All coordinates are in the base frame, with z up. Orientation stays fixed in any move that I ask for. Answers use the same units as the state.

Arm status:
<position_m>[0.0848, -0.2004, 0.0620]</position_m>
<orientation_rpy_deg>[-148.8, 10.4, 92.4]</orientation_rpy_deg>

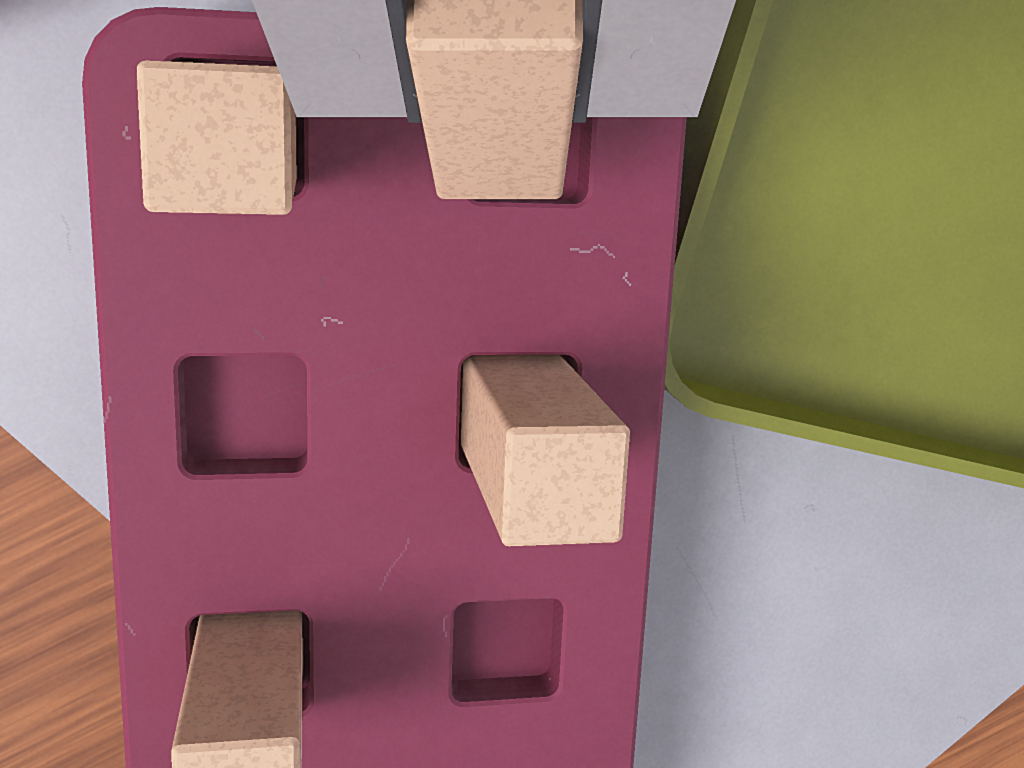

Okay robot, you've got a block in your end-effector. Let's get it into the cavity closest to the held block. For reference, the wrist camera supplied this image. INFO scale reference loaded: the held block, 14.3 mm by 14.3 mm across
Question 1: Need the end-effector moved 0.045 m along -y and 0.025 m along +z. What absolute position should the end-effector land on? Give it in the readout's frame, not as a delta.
[0.0848, -0.2454, 0.0870]
